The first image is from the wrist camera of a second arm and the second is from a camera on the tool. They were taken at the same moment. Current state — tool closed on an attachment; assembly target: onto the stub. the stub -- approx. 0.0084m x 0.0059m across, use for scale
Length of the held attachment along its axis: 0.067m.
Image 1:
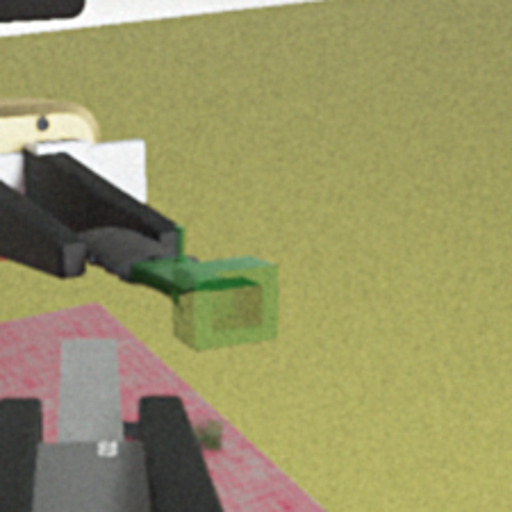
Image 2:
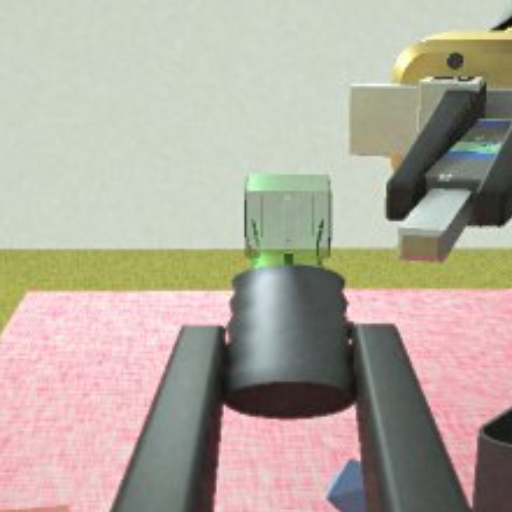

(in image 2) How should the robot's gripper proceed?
Swing the attachment's back end 18° left and 7° toward the top of the picture, pivoting on its leading end. Move the attachment 23.5 mm right and 5.9 mm toward the bottom of the picture. Then push it straight on.
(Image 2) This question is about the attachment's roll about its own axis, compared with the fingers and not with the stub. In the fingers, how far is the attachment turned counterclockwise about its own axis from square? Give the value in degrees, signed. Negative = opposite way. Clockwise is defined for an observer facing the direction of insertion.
0
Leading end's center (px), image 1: (237, 308)
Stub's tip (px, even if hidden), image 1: (89, 354)
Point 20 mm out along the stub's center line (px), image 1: (88, 308)
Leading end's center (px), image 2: (287, 207)
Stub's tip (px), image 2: (419, 246)
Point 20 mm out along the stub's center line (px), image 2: (396, 277)
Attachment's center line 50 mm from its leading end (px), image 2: (288, 334)
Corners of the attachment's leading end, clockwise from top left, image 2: (245, 174), (329, 174), (328, 240), (247, 240)
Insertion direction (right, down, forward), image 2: [0.29, -0.36, 0.88]
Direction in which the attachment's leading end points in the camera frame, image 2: [-0.01, -0.49, 0.87]
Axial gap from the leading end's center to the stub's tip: 2.9 mm
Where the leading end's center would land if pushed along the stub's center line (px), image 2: (292, 204)
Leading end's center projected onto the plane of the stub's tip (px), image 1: (239, 315)
